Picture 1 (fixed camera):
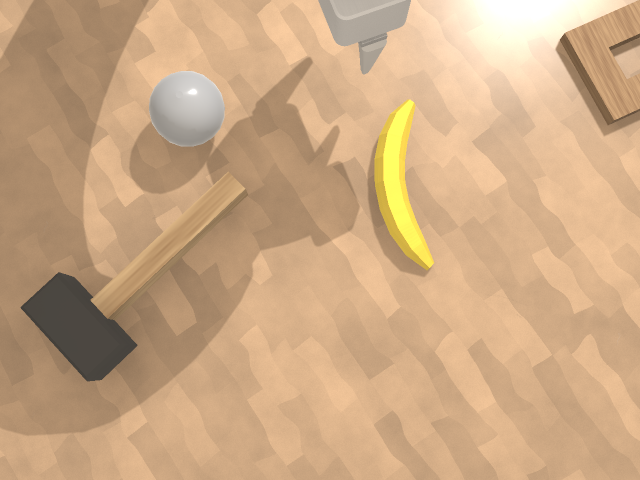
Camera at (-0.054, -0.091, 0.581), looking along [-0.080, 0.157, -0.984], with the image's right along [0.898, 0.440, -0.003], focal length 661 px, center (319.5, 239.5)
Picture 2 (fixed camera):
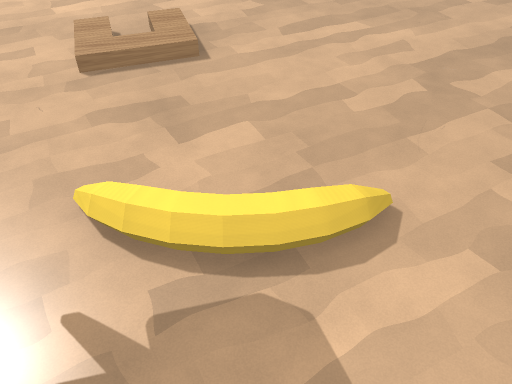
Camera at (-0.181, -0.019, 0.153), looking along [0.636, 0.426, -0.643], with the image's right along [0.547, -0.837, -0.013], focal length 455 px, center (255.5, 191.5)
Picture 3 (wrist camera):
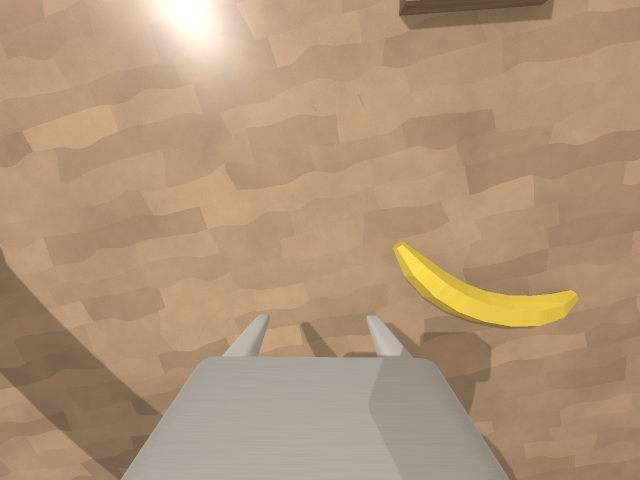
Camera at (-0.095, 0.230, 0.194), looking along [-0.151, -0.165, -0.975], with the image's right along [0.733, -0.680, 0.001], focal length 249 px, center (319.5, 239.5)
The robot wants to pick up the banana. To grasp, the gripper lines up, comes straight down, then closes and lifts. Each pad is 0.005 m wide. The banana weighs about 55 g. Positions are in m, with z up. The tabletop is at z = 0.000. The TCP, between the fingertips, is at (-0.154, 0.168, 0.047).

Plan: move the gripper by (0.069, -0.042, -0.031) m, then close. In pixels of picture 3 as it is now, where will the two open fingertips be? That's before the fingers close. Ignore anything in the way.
(380, 276) and (463, 277)

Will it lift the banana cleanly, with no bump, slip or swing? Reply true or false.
false

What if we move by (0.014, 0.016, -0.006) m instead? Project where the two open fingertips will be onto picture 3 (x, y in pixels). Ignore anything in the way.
(269, 282) and (365, 283)

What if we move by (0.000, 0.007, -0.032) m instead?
(271, 289) and (353, 290)

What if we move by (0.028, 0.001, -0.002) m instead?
(299, 287) and (397, 288)

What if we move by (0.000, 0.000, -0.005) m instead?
(271, 313) and (365, 314)

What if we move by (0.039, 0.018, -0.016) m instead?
(296, 252) and (388, 253)

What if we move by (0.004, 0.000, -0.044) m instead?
(283, 286) and (360, 287)
